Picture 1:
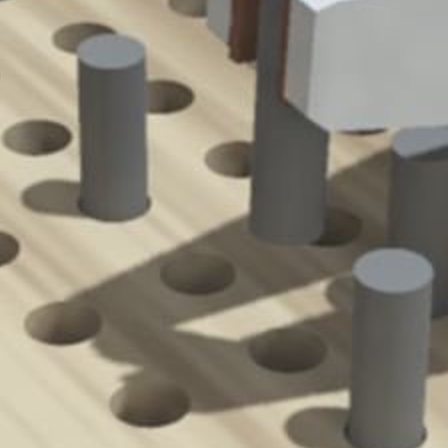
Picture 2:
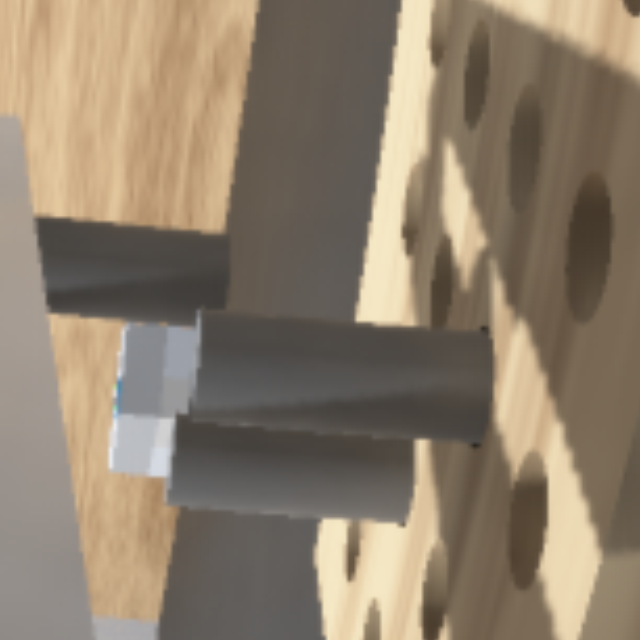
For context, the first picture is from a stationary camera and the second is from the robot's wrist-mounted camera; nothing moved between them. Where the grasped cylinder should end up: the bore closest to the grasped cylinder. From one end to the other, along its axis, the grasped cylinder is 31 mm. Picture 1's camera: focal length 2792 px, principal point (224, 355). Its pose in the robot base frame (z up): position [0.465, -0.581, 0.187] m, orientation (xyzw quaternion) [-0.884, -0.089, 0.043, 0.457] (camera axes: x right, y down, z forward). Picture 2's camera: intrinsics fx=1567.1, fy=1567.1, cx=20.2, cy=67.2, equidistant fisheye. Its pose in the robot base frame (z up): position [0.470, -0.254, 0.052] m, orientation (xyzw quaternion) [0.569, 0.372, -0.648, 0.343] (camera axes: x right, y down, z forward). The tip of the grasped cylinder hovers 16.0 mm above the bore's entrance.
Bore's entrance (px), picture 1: (288, 350)
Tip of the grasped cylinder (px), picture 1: (285, 227)
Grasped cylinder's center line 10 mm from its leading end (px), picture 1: (291, 133)
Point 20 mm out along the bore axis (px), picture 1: (291, 176)
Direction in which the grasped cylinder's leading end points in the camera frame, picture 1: [-0.04, 0.85, 0.53]
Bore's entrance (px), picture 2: (441, 287)
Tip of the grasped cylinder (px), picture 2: (222, 281)
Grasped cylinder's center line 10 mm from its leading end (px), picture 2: (88, 268)
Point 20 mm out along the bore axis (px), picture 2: (171, 263)
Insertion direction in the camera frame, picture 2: [0.99, 0.09, -0.07]
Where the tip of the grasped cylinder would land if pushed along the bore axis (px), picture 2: (433, 299)
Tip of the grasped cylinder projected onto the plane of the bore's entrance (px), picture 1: (282, 365)

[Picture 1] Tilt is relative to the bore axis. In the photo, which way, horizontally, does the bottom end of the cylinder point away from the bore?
Left

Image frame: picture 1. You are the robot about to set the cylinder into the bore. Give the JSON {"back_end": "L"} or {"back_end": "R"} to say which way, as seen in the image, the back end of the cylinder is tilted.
{"back_end": "R"}

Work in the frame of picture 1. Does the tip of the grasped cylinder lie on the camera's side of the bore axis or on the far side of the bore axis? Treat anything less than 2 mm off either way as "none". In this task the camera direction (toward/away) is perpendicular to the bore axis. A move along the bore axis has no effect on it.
Camera's side

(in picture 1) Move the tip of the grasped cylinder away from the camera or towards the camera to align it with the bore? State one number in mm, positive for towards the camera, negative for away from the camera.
-3

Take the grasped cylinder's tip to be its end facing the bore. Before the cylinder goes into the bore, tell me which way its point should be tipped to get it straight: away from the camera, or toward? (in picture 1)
Away

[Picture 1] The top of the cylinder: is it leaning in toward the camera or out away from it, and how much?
Out away from the camera, 3 degrees

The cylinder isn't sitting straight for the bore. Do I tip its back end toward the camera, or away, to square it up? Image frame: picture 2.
Away
